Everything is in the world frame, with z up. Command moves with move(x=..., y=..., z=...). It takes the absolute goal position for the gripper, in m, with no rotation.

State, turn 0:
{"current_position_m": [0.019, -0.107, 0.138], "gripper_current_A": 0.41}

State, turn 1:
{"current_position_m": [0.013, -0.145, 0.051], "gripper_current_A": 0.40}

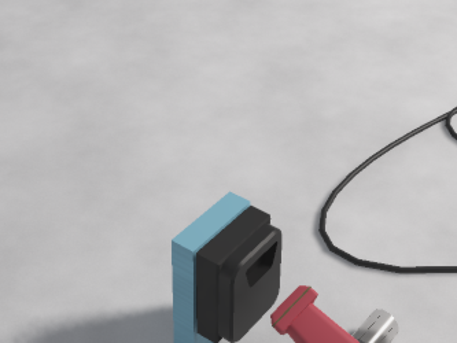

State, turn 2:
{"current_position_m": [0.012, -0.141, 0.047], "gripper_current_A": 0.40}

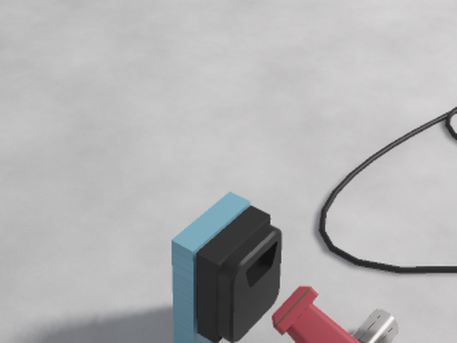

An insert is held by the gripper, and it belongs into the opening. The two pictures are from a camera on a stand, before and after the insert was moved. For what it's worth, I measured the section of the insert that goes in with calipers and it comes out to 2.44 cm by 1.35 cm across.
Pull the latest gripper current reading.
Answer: 0.40 A

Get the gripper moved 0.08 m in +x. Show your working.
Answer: Now at [0.012, -0.141, 0.047]
Move by [0.080, 0.000, 0.000]
x: 0.012 + 0.080 = 0.092
y: -0.141 + 0.000 = -0.141
z: 0.047 + 0.000 = 0.047
Answer: move(x=0.092, y=-0.141, z=0.047)

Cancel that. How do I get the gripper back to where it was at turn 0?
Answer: move(x=0.019, y=-0.107, z=0.138)
